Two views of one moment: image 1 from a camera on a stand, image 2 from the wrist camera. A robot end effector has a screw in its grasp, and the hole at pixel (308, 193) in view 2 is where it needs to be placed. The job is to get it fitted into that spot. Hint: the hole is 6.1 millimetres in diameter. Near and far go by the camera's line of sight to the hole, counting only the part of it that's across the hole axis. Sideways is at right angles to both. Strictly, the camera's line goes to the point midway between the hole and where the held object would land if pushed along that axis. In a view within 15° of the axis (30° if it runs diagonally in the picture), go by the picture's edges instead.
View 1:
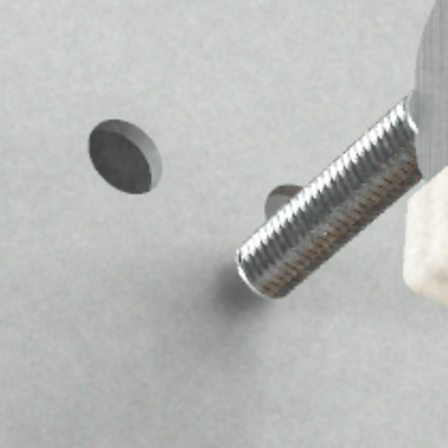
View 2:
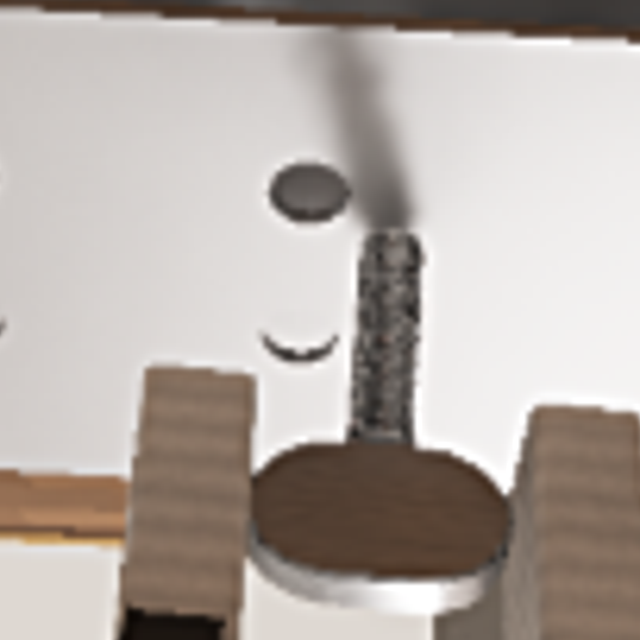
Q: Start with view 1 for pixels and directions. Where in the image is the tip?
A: (263, 270)
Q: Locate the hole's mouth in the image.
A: (300, 220)
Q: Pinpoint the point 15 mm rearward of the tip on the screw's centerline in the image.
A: (382, 165)
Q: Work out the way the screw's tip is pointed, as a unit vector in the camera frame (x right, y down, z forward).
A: [-0.52, 0.46, 0.72]
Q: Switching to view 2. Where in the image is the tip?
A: (392, 251)
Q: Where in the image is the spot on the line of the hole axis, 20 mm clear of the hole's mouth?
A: (298, 389)
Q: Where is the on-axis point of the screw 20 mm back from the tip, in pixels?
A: (381, 444)
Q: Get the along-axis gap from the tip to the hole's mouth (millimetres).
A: 1
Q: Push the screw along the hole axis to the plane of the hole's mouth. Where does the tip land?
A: (392, 237)
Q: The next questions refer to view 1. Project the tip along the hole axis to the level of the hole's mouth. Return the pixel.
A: (252, 279)
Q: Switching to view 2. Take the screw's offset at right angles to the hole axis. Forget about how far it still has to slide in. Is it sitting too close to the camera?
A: No
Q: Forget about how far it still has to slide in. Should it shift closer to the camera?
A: Yes
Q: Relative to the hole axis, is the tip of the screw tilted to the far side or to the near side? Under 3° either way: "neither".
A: neither
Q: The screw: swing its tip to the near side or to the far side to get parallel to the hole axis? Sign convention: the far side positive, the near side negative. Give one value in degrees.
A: -1
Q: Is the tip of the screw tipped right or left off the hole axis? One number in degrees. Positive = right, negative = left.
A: 2
